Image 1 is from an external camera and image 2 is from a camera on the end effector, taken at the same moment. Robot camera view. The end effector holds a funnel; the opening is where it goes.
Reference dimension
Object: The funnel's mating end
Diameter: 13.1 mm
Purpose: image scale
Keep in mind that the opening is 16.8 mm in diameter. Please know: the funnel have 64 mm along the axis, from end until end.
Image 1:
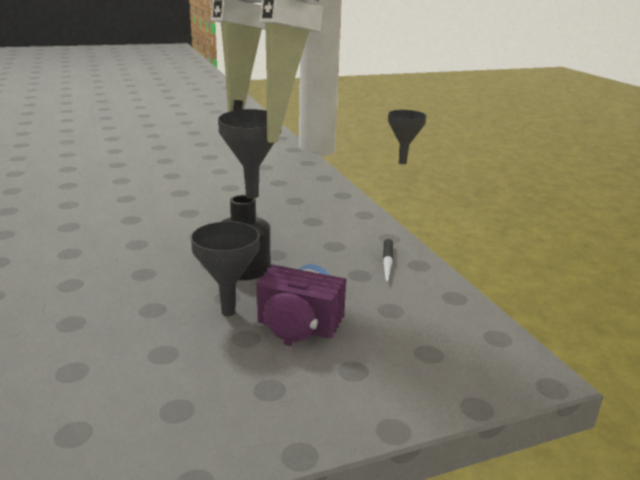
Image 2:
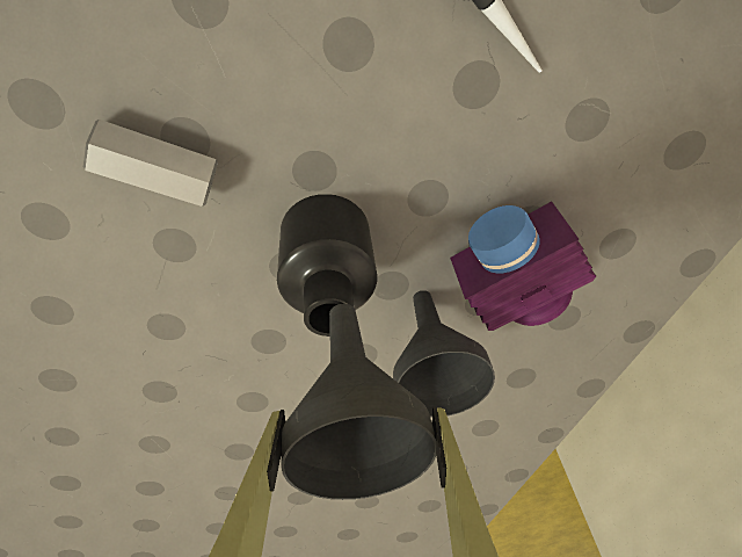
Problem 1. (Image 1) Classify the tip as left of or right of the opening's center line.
Right

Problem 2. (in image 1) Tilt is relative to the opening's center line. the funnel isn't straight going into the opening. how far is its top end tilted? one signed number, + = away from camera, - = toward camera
-3°

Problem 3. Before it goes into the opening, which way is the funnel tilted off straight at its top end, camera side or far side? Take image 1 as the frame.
Camera side

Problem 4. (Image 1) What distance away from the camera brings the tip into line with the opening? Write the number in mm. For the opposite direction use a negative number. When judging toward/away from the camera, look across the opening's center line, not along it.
1.6

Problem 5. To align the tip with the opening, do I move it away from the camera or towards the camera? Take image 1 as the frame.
Away
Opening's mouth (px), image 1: (242, 199)
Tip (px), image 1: (252, 195)
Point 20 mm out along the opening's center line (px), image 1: (242, 176)
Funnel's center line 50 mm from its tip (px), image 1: (250, 136)
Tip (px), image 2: (342, 313)
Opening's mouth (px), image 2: (329, 318)
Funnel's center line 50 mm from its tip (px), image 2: (355, 420)
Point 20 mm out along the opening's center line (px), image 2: (331, 354)
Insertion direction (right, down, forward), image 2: [-0.11, -0.63, 0.77]
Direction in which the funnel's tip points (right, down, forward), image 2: [-0.14, -0.65, 0.75]
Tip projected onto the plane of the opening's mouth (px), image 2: (342, 307)
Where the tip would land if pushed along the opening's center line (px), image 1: (252, 199)

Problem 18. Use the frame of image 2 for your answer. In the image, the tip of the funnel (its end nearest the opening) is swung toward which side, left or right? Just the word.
left
